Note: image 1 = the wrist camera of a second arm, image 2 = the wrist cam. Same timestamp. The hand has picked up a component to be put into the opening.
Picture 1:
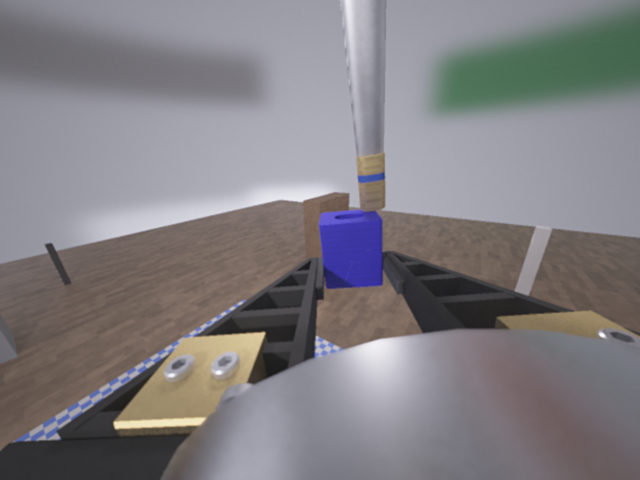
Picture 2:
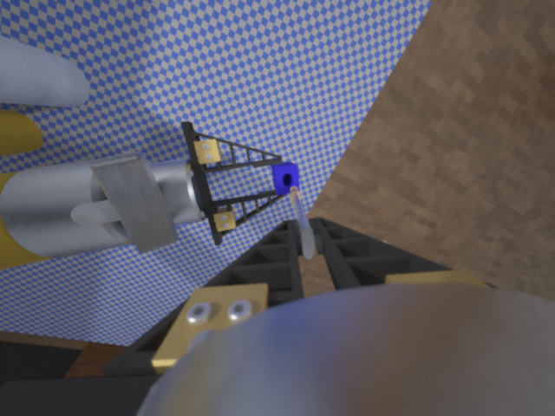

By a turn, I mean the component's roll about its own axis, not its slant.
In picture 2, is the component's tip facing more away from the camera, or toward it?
Away
